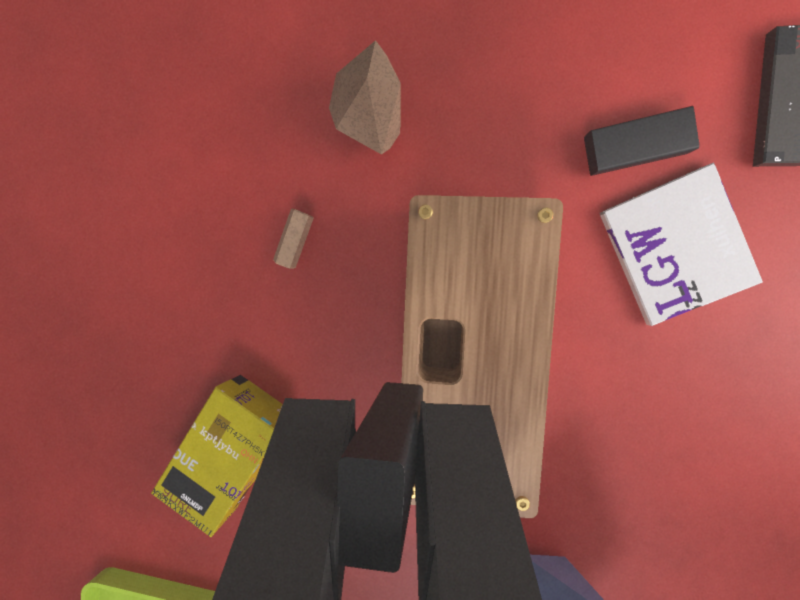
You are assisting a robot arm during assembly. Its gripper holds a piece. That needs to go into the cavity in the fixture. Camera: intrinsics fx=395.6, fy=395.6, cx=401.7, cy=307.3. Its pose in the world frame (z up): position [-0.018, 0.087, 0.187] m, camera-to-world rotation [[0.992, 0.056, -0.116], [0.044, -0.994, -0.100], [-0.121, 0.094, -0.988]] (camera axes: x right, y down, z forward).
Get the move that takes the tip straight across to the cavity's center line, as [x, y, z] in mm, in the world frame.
[8.0, 8.3, 0.0]

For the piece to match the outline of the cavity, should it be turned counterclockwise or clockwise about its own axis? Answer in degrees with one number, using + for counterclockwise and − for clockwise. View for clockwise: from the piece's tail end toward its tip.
0

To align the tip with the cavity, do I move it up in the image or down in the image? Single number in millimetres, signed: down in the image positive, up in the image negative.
-8.0

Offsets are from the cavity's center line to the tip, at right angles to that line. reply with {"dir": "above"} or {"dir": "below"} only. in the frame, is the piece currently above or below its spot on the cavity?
{"dir": "below"}

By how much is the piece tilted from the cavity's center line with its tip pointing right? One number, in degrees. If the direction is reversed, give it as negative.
0

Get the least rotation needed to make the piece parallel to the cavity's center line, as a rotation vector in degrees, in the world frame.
[0, 0, 0]

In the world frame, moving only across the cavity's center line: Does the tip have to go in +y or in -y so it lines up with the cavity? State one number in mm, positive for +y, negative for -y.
8.3
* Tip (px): (401,417)
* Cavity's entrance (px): (440,351)
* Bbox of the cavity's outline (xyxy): [417, 318, 464, 384]
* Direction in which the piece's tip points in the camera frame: [0.12, -0.09, 0.99]
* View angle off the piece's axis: 22°
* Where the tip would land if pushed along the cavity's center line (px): (416,373)
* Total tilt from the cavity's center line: 0°
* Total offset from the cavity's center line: 11.5 mm
